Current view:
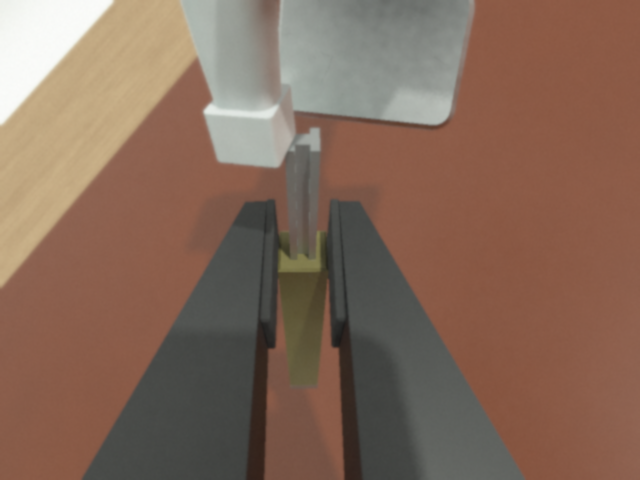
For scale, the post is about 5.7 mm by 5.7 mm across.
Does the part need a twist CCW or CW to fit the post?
It needs a 15° twist CCW.

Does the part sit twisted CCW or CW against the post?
It sits twisted 15° CW.

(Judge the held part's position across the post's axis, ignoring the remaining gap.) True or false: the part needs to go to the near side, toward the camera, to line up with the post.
False

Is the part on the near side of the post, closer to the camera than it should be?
Yes

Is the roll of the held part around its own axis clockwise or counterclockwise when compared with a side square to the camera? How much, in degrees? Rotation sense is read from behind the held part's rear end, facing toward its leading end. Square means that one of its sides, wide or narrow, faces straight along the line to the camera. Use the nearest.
clockwise, 25°

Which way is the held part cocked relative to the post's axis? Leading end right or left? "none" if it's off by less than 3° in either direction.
right

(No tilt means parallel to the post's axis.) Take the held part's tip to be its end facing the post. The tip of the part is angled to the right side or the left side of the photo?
It is angled to the right side.

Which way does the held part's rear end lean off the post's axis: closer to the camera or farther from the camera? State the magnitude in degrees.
farther, 8°

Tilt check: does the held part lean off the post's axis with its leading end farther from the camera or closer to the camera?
closer
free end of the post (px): [302, 139]
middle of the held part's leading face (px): [258, 147]
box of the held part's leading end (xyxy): [216, 128, 296, 169]
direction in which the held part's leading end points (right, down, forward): [0.05, 0.68, 0.73]
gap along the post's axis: 1.1 mm
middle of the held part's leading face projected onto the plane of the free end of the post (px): [258, 152]
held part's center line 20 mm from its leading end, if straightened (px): [241, 13]
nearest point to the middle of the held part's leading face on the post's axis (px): [302, 133]
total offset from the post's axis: 7.7 mm
